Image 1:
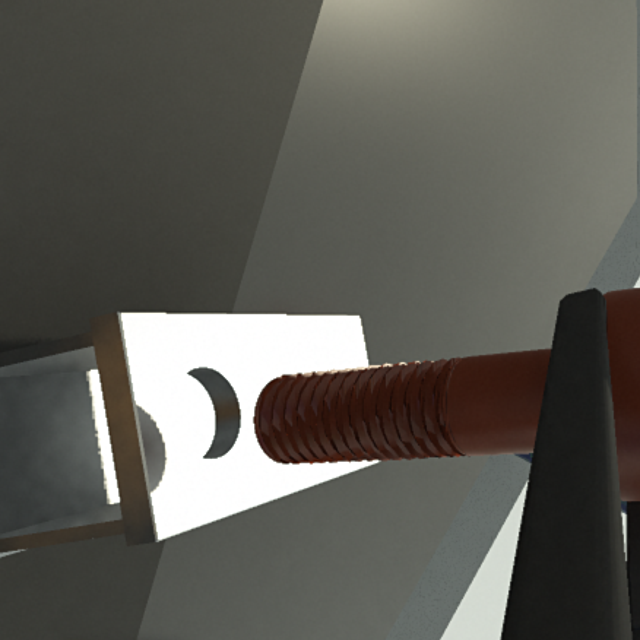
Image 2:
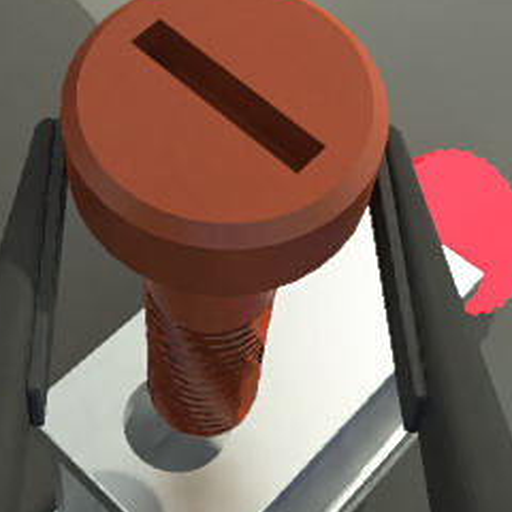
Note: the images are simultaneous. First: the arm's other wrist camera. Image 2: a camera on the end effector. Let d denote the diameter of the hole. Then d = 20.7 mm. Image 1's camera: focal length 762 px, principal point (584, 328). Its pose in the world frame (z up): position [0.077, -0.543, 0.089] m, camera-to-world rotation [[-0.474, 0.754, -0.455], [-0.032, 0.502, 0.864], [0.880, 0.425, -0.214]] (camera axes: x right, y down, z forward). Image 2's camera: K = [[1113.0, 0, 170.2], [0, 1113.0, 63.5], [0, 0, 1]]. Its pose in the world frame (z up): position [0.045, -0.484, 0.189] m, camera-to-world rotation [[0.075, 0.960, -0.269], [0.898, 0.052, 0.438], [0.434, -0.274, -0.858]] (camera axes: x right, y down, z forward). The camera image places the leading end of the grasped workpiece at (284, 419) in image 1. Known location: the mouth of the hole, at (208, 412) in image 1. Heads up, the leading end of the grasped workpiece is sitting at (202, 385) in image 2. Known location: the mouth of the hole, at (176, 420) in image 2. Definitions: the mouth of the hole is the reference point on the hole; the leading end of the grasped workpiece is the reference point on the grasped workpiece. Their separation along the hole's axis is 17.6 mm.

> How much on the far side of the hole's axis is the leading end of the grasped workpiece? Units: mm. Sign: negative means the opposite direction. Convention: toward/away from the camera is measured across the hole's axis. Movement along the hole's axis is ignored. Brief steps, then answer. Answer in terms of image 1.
Image 1: tip at (284, 419), hole at (208, 412)
Image 2: tip at (202, 385), hole at (176, 420)
Let g be the gap along the axis, d the offset away from image 1's camera, and s the offset downward in image 1
s ≈ 4.6 mm
In image 1 it looks 14.1 mm out along the axis: 0.76 g + 0.65 d - 0.01 s = 14.1
In image 2 it looks 4.3 mm across the axis (right is positive): 0.66 d + 0.75 s = 4.3
Solving: g = 17.5 mm, d = 1.3 mm
So: 1.3
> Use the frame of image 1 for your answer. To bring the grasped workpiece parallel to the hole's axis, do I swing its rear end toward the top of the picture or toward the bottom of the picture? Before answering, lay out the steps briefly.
Tip at (284, 419)
50 mm back along its center line: (490, 404)
If it were straight, that would be at (498, 379)
The difference has a component of 22.1 px toward the bottom of the picture
At about 5.07 px/mm, that's 22.1 / 5.07 = 4.4 mm
Its rear end leans asin(4.4 / 50) = 5° that way, so its tip points toward the top of the picture
So: up
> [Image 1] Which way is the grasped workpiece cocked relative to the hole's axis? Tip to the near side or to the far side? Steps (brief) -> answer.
Tip at (284, 419)
50 mm back along its center line: (490, 404)
If it were straight, that would be at (498, 379)
The difference has a component of 9.9 px to the near side
At about 1.86 px/mm, that's 9.9 / 1.86 = 5.3 mm
Its rear end leans asin(5.3 / 50) = 6° that way, so its tip points to the far side
So: far side
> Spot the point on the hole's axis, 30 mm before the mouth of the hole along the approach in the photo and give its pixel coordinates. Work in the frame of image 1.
(327, 389)
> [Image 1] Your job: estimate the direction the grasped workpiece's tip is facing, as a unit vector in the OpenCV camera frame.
[-0.93, 0.10, 0.34]
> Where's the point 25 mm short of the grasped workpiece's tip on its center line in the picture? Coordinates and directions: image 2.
(206, 327)
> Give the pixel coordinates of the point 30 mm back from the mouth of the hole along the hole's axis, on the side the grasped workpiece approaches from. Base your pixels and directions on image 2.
(180, 337)
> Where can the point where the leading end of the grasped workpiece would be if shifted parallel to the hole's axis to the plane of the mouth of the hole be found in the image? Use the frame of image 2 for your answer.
(198, 431)
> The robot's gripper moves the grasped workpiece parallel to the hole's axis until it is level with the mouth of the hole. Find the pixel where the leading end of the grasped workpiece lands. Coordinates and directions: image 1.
(216, 432)
